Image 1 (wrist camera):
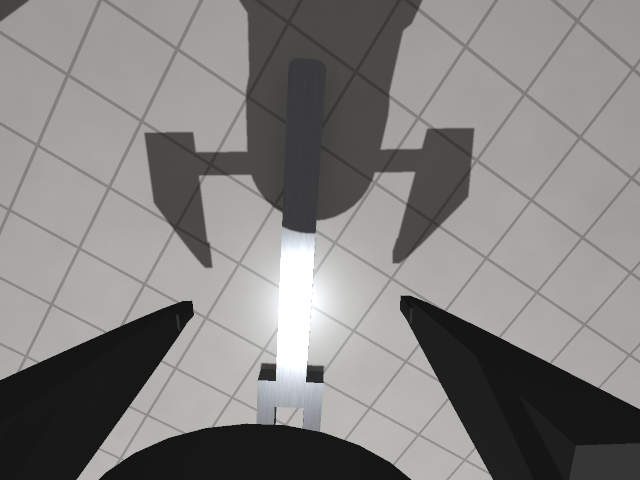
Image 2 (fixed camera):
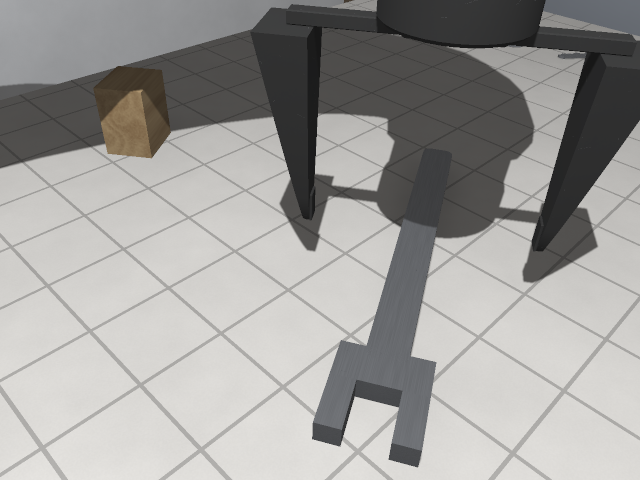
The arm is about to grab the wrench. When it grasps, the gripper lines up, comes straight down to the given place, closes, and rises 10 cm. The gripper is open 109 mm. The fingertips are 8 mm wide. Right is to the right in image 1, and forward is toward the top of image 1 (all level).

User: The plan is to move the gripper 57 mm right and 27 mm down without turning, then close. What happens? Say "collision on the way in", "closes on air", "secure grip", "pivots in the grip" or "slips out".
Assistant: collision on the way in
